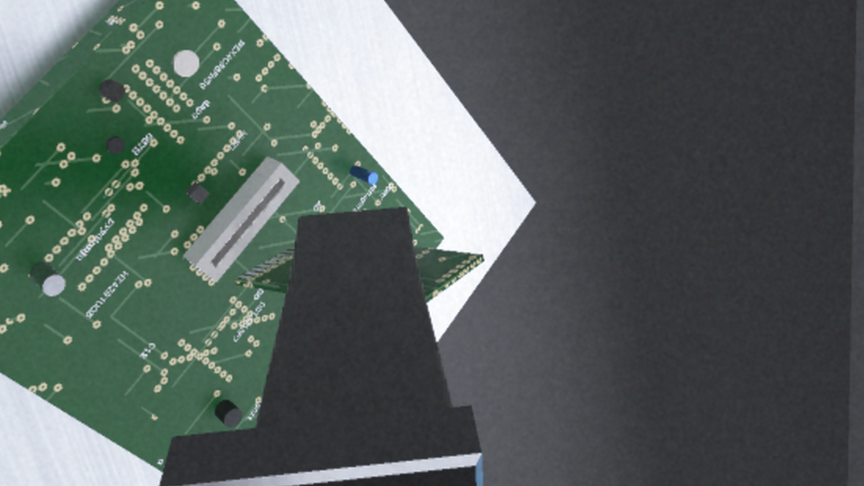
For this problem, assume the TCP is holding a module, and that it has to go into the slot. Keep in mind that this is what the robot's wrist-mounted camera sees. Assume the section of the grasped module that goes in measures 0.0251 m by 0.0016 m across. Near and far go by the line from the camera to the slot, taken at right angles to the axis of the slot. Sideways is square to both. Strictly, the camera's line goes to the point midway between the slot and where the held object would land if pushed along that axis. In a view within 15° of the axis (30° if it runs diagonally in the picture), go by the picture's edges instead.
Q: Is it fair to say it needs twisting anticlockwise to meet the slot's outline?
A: Yes
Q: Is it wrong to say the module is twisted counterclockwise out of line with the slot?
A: Yes
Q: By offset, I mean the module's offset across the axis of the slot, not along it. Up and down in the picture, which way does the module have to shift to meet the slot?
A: Up
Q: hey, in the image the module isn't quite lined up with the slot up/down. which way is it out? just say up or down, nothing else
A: down
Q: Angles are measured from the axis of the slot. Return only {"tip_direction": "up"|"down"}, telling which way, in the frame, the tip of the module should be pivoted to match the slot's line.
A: {"tip_direction": "up"}
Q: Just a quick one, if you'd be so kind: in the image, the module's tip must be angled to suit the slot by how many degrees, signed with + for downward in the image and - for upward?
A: -16°
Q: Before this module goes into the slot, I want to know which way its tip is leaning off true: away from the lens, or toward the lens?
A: Toward the lens
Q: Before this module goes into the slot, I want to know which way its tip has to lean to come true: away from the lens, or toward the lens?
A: Away from the lens
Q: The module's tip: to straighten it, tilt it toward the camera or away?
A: Away, by 5°.
